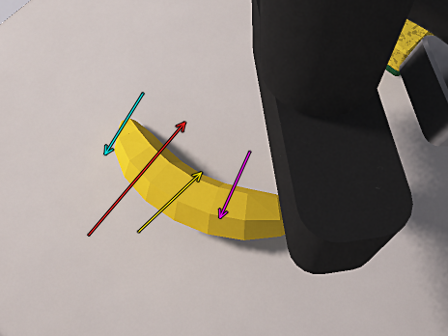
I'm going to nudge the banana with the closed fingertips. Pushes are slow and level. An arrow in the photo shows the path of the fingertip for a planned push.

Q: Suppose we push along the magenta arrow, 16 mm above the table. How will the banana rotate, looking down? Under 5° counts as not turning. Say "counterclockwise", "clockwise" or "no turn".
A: clockwise
